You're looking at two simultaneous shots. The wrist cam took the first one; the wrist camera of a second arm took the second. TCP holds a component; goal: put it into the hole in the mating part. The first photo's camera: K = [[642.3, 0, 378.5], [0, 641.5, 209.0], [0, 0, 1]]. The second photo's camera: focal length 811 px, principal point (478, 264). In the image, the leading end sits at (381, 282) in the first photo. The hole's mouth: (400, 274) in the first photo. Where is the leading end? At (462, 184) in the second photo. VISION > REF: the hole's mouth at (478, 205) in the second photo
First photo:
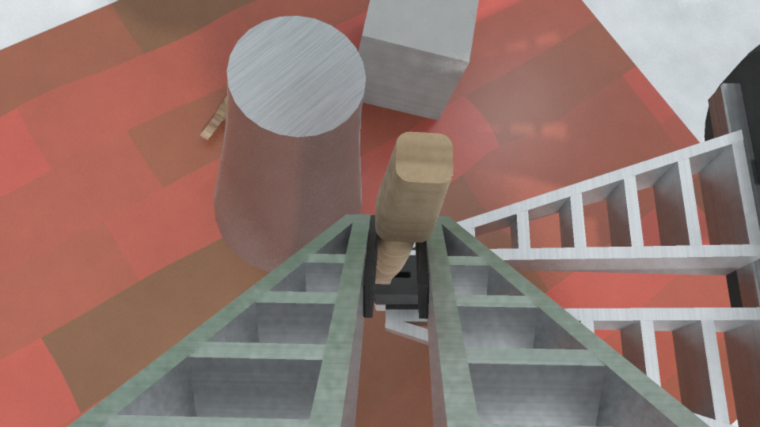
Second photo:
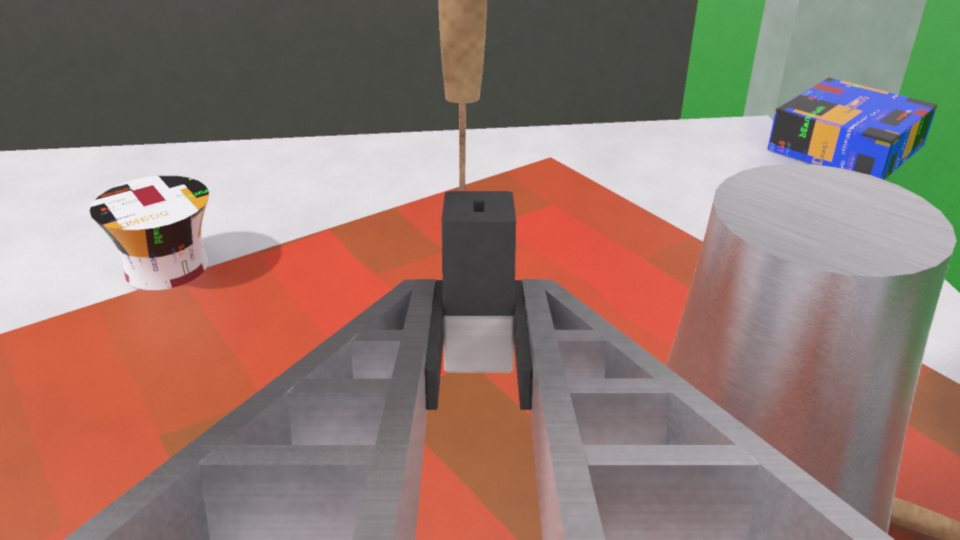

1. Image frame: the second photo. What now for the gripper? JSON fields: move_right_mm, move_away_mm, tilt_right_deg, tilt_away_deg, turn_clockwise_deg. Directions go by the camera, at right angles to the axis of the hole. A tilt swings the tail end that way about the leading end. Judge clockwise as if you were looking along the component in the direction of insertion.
{"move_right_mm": 2.4, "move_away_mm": -4.8, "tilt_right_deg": -1, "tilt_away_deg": 6, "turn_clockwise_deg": 0}
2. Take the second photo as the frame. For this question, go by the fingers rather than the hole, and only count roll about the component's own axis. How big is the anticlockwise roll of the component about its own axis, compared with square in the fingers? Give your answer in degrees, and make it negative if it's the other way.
0
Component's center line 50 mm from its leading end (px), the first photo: (403, 218)
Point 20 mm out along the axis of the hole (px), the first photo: (401, 254)
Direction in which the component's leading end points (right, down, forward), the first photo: [-0.08, 0.33, 0.94]
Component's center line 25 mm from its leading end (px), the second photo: (462, 12)
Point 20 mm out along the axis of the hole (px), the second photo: (478, 64)
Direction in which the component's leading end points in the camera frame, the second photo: [-0.01, 0.88, 0.48]
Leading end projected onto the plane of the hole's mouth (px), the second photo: (462, 195)
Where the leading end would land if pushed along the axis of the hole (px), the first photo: (381, 283)
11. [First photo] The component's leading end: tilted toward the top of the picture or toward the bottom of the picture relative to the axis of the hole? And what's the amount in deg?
Down, 1°
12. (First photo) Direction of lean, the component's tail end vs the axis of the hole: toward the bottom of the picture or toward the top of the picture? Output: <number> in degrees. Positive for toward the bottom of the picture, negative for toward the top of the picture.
-1
